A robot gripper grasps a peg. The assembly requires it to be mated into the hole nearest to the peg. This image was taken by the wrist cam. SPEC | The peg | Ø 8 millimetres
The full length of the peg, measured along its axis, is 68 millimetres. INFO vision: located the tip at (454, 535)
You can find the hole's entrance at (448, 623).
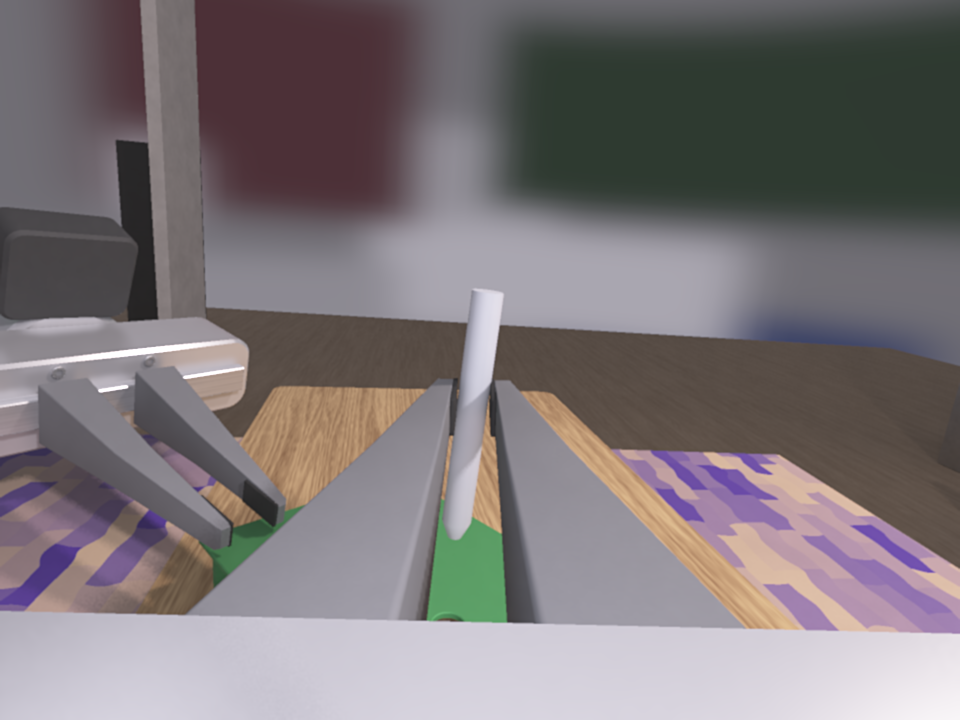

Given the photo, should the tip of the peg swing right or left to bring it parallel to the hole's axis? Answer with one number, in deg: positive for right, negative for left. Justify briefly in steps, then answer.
Tip at (454, 535)
50 mm back along its center line: (478, 360)
If it were straight, that would be at (467, 359)
The difference has a component of 10.9 px right
At about 3.94 px/mm, that's 10.9 / 3.94 = 2.8 mm
Its tail end leans asin(2.8 / 50) = 3° that way, so its tip points left
=> 3
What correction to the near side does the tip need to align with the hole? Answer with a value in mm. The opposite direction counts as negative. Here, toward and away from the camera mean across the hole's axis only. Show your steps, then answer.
Tip at (454, 535), hole at (448, 623)
Gap along the axis ≈ 26.5 mm
Pushed straight in, it lands at (448, 619)
Its miss has a component of 4.2 px to the far side
Scale that way ≈ 2.45 px/mm
Offset = 4.2 / 2.45 = 1.7 mm
=> 1.7
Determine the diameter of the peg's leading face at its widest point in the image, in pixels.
14
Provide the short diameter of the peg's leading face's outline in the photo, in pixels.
8
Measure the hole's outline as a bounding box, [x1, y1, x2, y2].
[431, 612, 463, 634]
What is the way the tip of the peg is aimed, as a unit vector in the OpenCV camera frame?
[-0.13, 0.97, 0.22]
